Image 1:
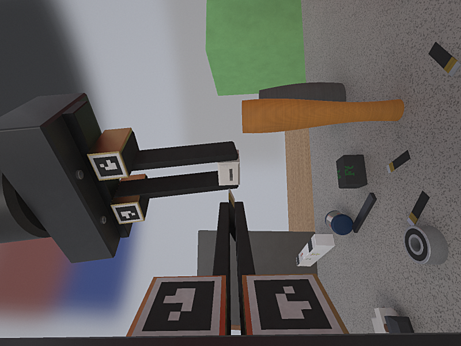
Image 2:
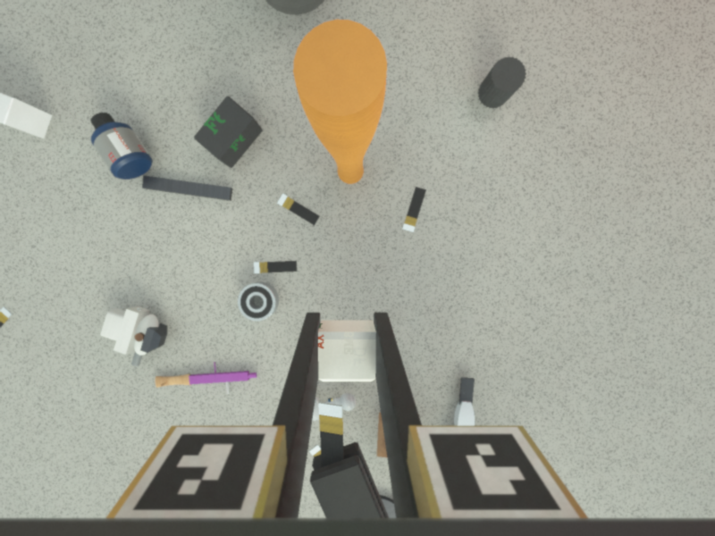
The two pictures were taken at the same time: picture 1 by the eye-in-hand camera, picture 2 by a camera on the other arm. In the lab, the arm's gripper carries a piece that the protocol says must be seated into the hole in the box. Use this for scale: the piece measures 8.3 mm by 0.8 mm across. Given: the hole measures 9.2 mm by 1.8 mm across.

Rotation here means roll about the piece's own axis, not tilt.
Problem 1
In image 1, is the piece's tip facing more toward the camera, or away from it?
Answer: Away
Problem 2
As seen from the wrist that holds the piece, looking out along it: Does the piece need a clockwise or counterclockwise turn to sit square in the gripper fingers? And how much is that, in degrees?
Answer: Clockwise, 19 deg
